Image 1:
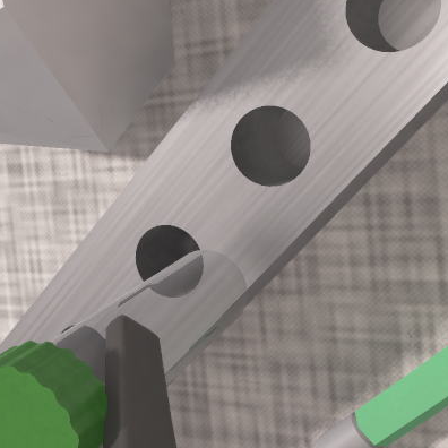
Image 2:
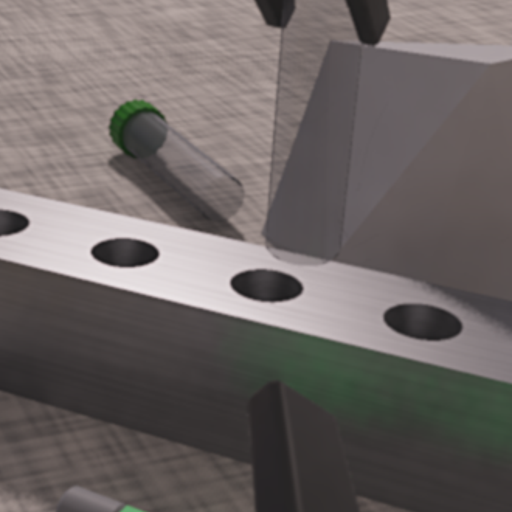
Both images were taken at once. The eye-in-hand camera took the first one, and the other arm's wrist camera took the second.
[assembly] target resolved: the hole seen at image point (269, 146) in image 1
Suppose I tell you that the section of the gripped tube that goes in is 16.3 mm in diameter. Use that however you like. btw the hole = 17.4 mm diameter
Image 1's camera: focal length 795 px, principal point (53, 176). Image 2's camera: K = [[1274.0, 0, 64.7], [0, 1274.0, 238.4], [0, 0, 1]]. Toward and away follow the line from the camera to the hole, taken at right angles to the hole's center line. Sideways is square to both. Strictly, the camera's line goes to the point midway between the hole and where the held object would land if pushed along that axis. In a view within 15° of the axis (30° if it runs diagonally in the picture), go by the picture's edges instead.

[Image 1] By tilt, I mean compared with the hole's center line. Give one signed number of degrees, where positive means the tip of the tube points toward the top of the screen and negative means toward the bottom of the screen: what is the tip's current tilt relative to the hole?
2

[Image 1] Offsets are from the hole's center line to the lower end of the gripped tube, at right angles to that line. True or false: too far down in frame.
True

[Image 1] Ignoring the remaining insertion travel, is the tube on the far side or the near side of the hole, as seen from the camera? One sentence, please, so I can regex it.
It is on the far side.

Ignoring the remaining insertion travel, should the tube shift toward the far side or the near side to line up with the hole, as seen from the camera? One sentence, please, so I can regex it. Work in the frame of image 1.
It should shift toward the near side.
